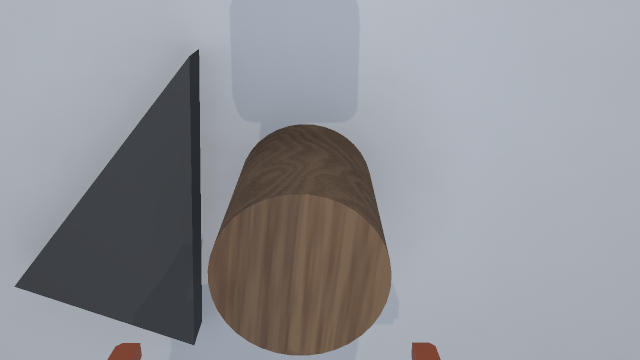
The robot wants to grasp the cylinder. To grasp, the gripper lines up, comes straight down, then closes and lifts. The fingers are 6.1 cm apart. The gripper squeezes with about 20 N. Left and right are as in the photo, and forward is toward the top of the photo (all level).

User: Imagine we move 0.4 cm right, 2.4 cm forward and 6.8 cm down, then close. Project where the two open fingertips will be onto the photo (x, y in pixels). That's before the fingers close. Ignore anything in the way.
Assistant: (206, 154) and (398, 154)

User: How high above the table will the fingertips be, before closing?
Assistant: 3.7 cm

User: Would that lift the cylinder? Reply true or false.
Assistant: false

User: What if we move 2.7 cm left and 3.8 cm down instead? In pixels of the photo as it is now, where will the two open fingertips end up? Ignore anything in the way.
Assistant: (83, 266) and (296, 266)
